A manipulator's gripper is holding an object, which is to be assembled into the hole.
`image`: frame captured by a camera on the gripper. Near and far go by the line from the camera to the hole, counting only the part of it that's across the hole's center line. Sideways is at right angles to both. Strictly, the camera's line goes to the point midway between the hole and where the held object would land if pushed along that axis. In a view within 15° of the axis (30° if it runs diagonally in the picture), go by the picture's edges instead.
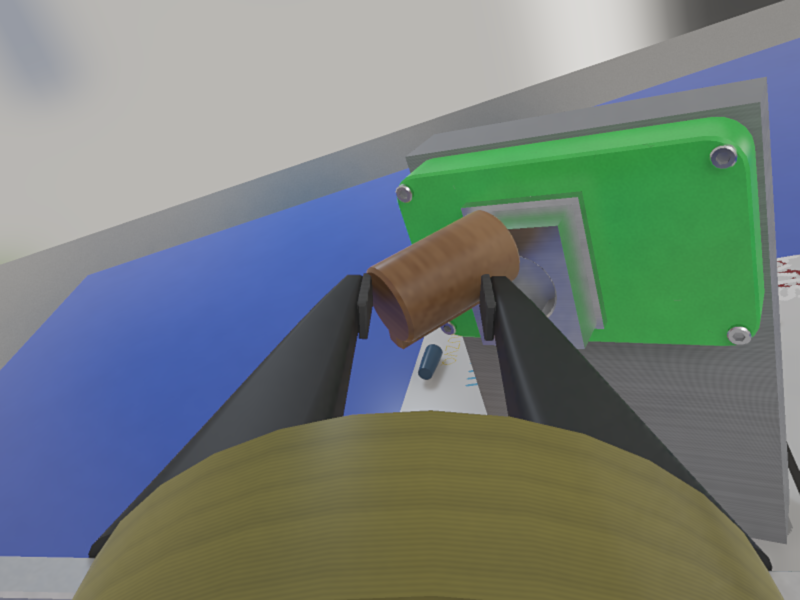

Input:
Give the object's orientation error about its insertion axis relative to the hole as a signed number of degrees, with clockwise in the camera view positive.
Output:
17°
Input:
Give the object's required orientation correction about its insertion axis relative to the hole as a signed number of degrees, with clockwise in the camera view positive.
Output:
-17°
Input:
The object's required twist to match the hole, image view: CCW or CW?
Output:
CCW
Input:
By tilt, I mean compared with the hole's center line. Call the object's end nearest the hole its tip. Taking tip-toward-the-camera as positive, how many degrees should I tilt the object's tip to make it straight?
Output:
-21 degrees
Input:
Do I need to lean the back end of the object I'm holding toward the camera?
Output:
Yes.
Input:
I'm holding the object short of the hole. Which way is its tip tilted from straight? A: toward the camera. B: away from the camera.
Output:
A
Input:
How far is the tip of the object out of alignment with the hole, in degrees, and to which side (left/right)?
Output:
20 degrees, right
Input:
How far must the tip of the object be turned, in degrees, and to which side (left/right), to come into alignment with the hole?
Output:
20 degrees, left
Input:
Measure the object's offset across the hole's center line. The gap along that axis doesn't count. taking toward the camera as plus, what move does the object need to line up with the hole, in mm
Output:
-13 mm
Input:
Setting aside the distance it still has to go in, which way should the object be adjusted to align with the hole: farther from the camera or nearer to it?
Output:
Farther
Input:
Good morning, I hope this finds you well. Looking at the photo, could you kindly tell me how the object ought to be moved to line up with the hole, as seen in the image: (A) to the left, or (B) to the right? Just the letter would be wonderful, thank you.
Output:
B
